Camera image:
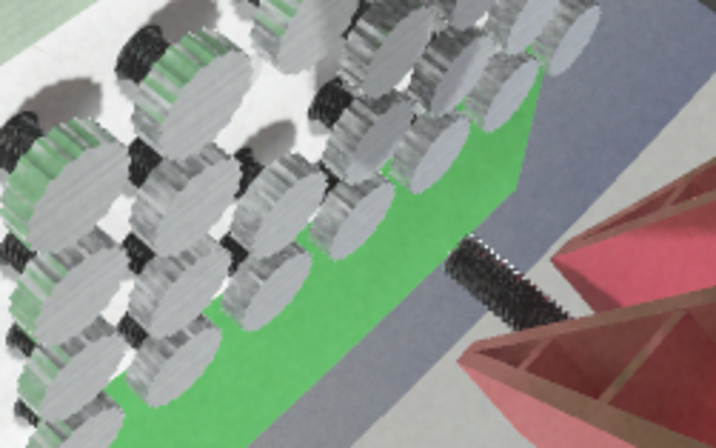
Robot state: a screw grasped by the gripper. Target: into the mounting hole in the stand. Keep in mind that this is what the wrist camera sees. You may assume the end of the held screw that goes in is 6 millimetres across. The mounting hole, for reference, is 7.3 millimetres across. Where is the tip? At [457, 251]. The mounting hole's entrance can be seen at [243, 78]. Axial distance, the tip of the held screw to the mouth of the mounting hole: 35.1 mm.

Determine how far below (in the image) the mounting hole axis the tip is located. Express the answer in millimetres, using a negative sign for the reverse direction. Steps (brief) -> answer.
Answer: Tip at [457, 251], mounting hole at [243, 78]
Gap along the axis ≈ 35.1 mm
Pushed straight in, it lands at [242, 79]
Its miss has a component of 0.7 px toward the bottom of the picture
Scale that way ≈ 8.01 px/mm
Offset = 0.7 / 8.01 = 0.1 mm
Answer: 0.1
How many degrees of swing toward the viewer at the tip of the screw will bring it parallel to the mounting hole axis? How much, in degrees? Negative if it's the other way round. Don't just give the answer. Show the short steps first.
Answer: Tip at [457, 251]
10 mm back along its center line: [522, 306]
If it were straight, that would be at [522, 305]
The difference has a component of 0.0 px toward the viewer
At about 1.74 px/mm, that's 0.0 / 1.74 = 0.0 mm
Its back end leans asin(0.0 / 10) = 0° that way
Answer: 0
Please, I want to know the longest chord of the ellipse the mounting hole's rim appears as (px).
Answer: 59
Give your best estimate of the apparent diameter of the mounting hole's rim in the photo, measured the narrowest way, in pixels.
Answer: 25
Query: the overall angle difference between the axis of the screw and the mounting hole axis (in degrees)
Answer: 0
